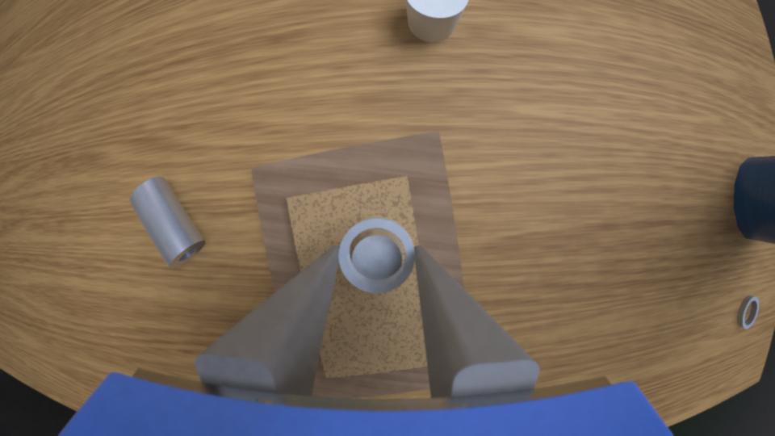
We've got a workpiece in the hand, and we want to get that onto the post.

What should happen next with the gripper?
Swing the workpiece's rear end 2° left, pivoting on its leading end. Shift the workpiece 1 mm left and 5 mm down in the image. Then push it straight on.
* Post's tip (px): (376, 260)
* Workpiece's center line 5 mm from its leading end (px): (376, 255)
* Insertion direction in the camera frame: [0.04, -0.07, 1.00]
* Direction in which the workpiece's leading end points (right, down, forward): [0.00, -0.10, 0.99]
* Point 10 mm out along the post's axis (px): (375, 264)
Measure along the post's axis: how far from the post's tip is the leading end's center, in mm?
Hard to tell when looking along the axis: about 0 to 11 mm. A side view would help.
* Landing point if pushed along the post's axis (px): (378, 250)
